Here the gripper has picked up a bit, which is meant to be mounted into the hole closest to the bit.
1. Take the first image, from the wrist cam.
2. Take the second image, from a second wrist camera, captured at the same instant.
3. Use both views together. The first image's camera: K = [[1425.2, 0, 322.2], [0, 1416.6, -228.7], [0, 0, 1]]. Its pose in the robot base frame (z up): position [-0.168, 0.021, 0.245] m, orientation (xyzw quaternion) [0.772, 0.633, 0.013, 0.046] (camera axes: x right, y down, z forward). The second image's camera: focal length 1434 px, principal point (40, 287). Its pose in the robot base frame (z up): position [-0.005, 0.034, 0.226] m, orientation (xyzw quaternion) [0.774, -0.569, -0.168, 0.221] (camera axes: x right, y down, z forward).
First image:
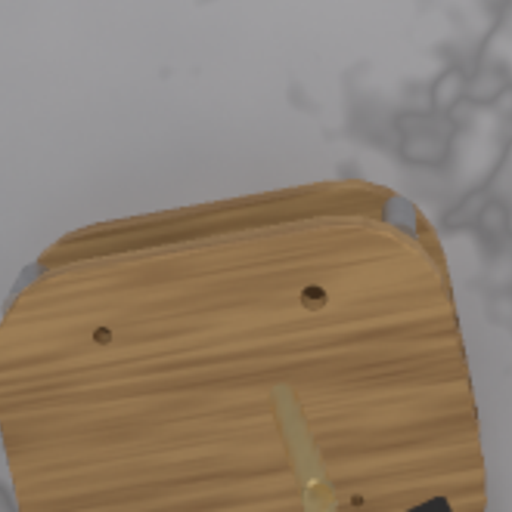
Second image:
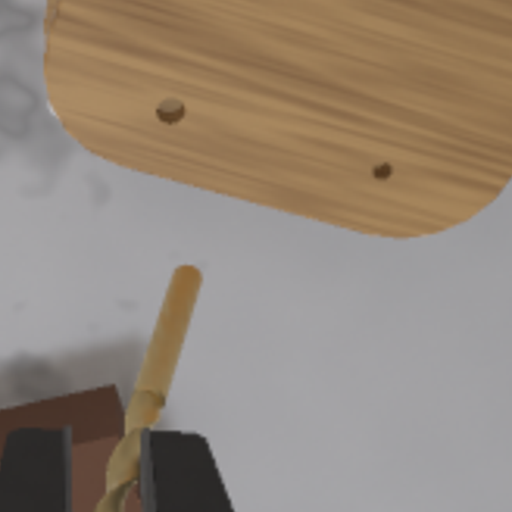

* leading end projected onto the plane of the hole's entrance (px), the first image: (299, 269)
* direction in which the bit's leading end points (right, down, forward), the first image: [-0.17, 0.03, 0.98]
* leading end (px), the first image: (282, 397)

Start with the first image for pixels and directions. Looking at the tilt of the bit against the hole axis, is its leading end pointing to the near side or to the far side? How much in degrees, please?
far side, 8°

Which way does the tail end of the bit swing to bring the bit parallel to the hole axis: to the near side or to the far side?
far side
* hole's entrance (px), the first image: (313, 298)
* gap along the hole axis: 0.0345 m
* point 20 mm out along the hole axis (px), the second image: (182, 181)
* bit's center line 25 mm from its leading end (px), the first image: (318, 498)

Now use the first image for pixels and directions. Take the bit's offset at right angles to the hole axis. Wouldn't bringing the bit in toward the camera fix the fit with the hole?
No

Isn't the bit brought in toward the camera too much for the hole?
Yes
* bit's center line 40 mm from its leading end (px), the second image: (117, 496)
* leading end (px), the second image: (187, 276)

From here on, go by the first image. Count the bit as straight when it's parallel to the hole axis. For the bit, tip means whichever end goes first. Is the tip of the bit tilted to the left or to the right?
The tip is tilted to the left.

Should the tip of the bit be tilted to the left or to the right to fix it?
The tip should be tilted to the right.
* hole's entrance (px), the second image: (170, 111)
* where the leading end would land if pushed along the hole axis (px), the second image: (167, 142)
